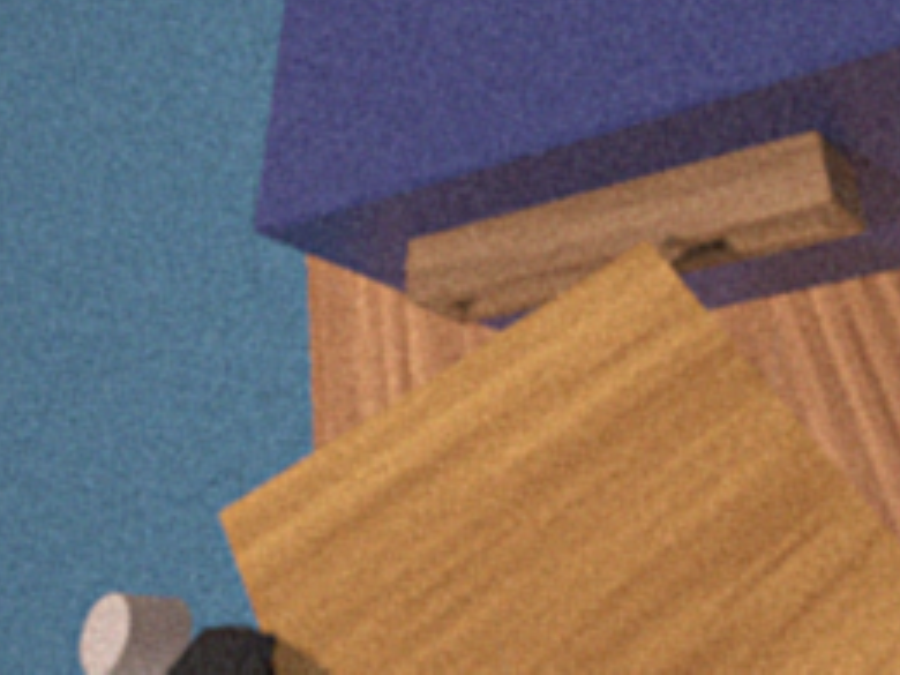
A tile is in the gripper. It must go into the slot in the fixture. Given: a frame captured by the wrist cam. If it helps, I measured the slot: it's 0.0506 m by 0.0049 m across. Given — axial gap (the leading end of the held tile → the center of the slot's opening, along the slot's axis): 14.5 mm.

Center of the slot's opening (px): (625, 270)
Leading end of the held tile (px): (455, 373)
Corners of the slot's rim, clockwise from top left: (447, 305), (810, 218), (824, 230), (469, 314)
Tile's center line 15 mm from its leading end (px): (530, 501)
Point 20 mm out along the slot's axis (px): (640, 451)
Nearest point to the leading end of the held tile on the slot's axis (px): (636, 397)
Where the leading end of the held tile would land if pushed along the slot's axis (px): (457, 235)

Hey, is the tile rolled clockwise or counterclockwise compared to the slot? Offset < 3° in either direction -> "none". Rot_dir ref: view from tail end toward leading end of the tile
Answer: Clockwise

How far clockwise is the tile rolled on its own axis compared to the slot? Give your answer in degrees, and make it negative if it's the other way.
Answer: 32.3

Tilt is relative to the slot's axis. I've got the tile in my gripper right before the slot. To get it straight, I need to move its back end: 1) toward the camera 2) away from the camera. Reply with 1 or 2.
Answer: 2

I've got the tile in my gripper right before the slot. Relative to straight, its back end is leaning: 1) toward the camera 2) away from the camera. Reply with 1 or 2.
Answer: 1

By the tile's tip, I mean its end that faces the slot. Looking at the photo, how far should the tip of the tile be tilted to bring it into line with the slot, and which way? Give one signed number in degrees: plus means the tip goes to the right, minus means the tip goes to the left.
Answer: 30.8°

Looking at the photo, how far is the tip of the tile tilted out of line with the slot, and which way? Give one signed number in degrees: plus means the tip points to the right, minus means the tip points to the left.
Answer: -30.8°

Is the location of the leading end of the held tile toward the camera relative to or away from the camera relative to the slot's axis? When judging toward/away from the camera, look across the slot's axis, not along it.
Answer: Toward
